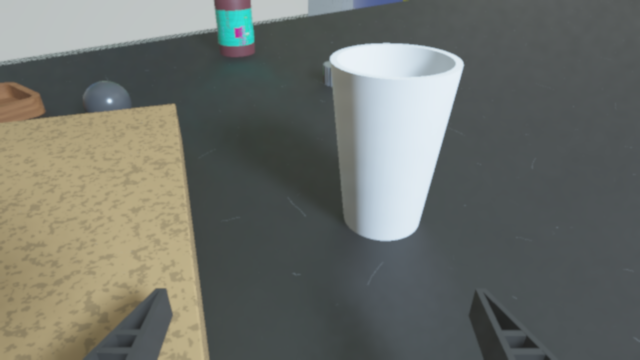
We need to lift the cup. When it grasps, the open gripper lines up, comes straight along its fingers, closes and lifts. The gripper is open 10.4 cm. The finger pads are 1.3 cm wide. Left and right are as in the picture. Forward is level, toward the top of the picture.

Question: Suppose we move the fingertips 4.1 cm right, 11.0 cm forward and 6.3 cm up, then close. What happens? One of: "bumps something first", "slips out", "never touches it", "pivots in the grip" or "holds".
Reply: never touches it

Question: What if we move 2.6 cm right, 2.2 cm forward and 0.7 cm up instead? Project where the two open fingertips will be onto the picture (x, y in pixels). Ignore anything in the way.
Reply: (252, 245) and (526, 245)

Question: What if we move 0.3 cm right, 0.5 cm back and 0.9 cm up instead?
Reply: (170, 294) and (492, 295)

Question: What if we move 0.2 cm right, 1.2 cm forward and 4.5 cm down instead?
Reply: (203, 354) and (449, 355)
